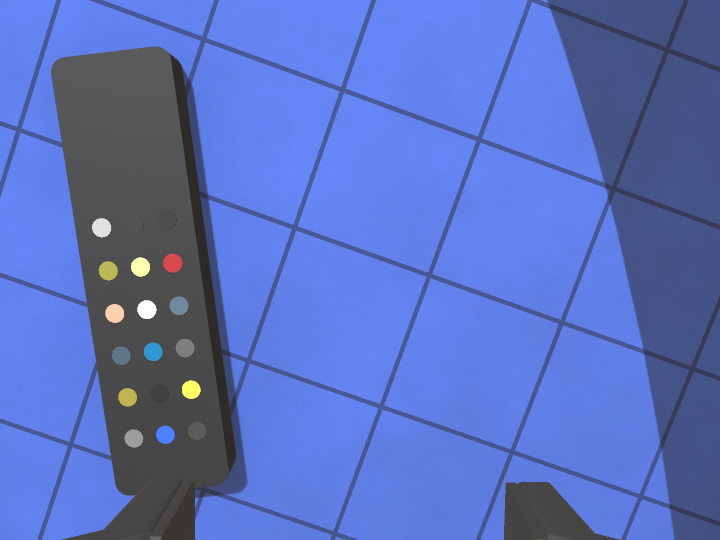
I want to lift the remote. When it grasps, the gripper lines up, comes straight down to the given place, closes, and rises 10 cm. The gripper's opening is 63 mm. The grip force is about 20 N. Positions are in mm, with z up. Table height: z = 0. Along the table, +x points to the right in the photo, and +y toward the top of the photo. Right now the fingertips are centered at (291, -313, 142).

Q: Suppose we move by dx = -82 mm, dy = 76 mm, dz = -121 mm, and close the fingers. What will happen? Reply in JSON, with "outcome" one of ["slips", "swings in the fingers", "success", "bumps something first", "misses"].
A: {"outcome": "misses"}

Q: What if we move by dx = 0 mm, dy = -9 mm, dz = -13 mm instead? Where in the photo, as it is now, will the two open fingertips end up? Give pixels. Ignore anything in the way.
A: (209, 533) and (490, 535)
